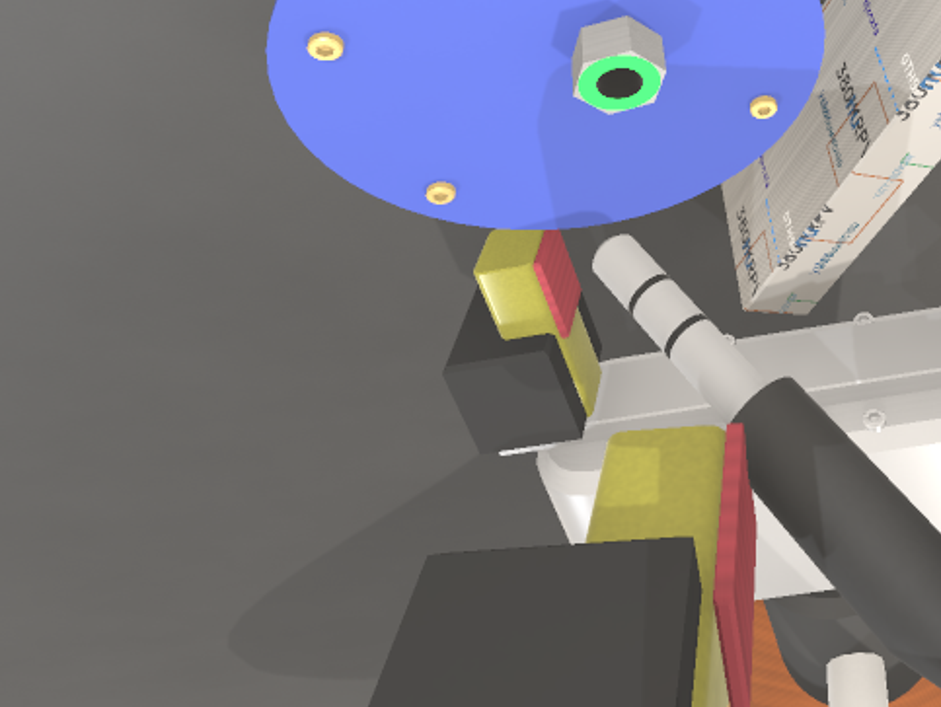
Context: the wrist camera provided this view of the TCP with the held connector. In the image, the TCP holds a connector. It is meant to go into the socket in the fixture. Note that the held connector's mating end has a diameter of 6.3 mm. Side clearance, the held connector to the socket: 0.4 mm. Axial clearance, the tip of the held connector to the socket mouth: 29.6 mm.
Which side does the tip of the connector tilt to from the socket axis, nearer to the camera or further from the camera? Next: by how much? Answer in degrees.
further, 7°

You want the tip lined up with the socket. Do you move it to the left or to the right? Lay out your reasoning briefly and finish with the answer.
Tip at (609, 250), socket at (619, 83)
Gap along the axis ≈ 29.6 mm
Pushed straight in, it lands at (597, 79)
Its miss has a component of 21.7 px to the left
Scale that way ≈ 6.73 px/mm
Offset = 21.7 / 6.73 = 3.2 mm
Answer: right

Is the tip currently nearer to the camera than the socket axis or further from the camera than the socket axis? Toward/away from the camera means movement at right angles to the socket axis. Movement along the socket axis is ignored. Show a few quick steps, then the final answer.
Tip at (609, 250), socket at (619, 83)
Gap along the axis ≈ 29.6 mm
Pushed straight in, it lands at (597, 79)
Its miss has a component of 6.0 px nearer to the camera
Scale that way ≈ 4.4 px/mm
Offset = 6.0 / 4.4 = 1.4 mm
Answer: nearer

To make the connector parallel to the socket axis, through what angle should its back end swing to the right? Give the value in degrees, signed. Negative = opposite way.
-30

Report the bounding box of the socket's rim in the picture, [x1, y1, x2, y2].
[596, 67, 643, 98]

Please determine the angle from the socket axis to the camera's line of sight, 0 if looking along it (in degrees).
48°
